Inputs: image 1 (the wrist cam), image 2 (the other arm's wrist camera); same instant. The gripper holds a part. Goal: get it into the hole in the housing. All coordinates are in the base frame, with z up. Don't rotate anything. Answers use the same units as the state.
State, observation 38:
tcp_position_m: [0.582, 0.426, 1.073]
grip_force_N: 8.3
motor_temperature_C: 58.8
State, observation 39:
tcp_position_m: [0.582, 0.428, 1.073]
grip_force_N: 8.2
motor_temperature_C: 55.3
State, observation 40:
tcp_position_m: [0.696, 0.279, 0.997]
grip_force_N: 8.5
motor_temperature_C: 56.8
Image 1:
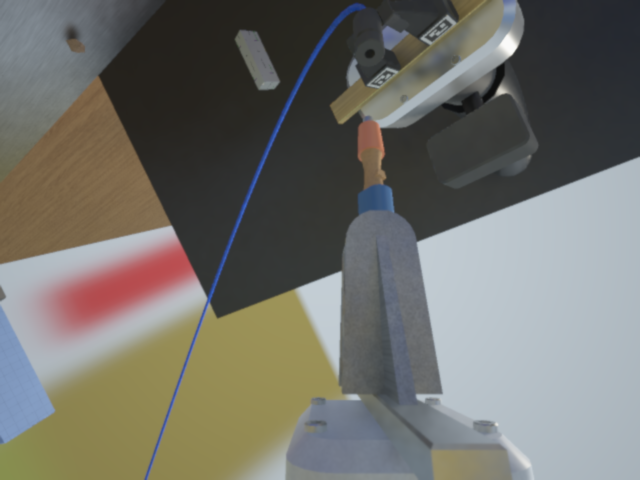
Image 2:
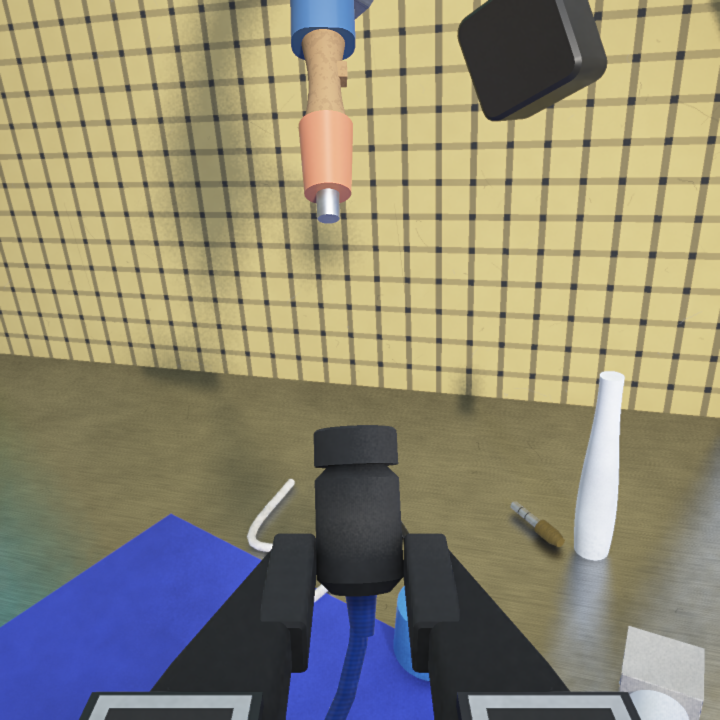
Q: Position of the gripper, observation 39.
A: [0.582, 0.428, 1.073]
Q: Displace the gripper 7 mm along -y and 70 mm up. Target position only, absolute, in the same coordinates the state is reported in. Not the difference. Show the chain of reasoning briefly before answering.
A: Now at [0.696, 0.279, 0.997]
Move by [0.000, -0.007, 0.070]
x: 0.696 + 0.000 = 0.696
y: 0.279 - 0.007 = 0.272
z: 0.997 + 0.070 = 1.067
Final answer: [0.696, 0.272, 1.067]
